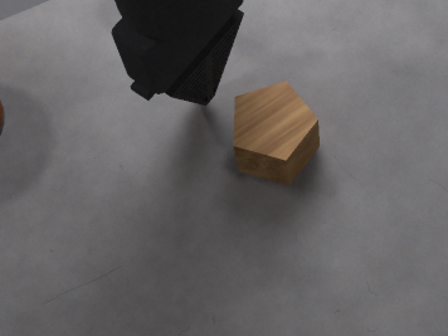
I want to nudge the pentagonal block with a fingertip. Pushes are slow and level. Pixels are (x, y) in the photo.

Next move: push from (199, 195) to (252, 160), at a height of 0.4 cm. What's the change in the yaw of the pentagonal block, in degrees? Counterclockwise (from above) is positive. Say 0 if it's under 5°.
0
